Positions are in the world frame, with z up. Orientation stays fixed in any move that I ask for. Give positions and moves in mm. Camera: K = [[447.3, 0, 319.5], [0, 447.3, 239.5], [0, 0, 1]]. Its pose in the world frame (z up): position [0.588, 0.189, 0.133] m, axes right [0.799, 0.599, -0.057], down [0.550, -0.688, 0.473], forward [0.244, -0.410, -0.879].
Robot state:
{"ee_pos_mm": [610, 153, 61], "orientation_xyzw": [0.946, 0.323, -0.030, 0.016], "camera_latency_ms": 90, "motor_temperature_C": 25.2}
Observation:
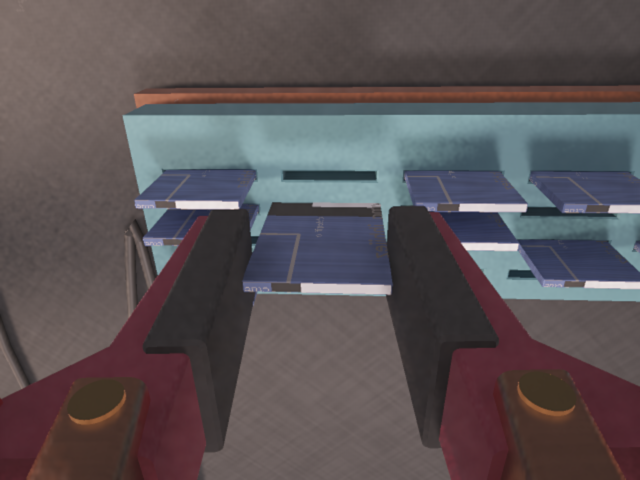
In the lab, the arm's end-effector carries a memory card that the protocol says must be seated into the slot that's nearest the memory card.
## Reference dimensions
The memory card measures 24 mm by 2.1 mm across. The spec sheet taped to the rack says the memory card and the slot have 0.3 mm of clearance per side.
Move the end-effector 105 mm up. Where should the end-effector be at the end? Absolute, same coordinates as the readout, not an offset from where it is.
[610, 153, 166]
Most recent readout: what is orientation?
[0.946, 0.323, -0.030, 0.016]
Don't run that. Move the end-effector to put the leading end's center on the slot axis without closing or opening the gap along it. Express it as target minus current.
[0, 0, 0]
